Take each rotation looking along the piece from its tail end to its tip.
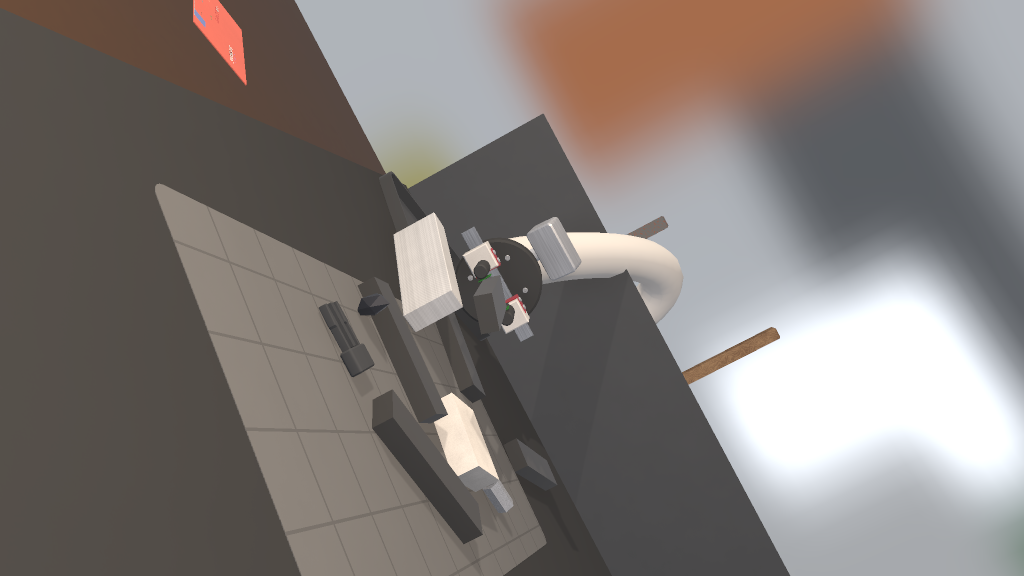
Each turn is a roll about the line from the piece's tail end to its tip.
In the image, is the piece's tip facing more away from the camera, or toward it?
toward
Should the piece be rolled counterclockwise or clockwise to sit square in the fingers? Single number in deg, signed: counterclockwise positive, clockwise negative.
-17
